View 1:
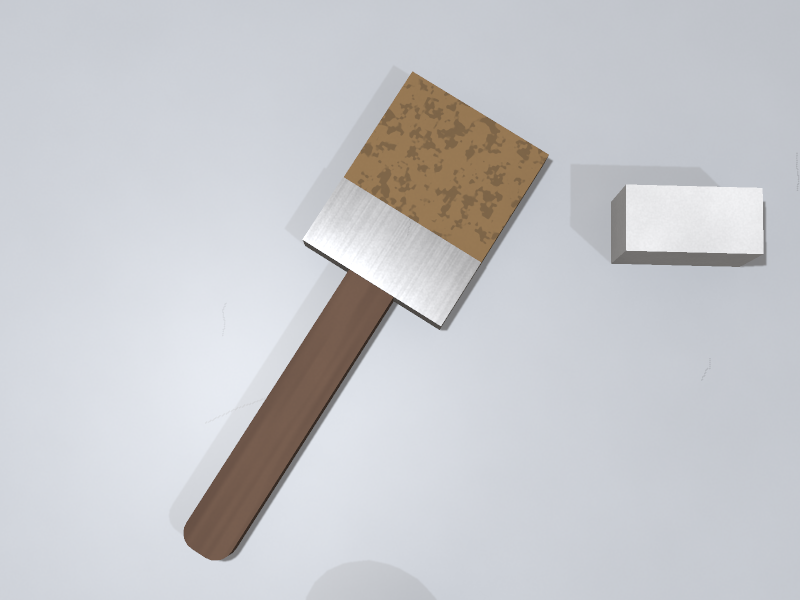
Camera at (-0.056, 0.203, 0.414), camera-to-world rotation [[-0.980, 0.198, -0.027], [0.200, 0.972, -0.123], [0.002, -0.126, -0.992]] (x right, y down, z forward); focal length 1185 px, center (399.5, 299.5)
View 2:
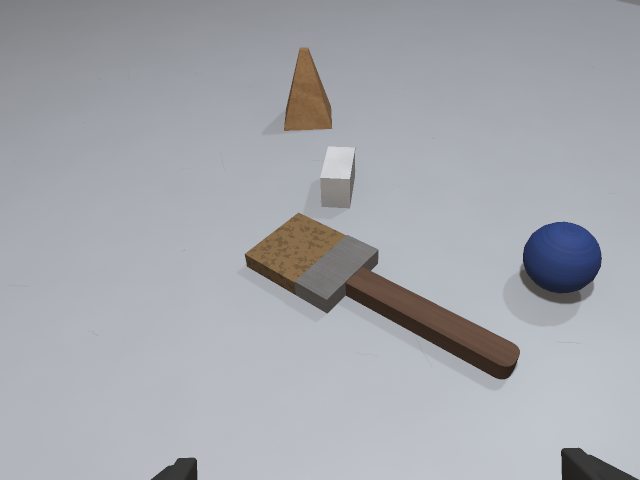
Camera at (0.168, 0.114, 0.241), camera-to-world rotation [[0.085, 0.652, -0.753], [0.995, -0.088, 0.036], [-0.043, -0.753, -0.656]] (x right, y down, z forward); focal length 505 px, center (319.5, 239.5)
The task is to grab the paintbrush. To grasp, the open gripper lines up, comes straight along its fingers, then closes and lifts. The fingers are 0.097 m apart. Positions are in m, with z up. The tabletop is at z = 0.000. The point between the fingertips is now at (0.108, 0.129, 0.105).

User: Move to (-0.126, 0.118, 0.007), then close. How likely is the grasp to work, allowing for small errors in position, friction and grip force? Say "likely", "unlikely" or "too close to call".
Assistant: unlikely
